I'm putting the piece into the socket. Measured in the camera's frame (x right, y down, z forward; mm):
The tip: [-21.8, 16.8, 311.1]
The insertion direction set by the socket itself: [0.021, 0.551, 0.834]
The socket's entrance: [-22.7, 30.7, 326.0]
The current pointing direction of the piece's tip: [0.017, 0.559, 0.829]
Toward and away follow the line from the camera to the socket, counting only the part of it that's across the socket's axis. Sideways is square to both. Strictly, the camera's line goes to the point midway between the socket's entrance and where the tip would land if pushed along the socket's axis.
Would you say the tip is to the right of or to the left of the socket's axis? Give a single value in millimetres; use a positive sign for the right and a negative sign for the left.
+2.0
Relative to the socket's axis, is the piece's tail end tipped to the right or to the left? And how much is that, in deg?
0.3 degrees right
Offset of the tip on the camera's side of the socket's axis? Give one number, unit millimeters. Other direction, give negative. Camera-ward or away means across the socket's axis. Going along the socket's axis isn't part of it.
-3.1
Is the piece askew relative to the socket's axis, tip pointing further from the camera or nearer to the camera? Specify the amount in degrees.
0.5 degrees nearer
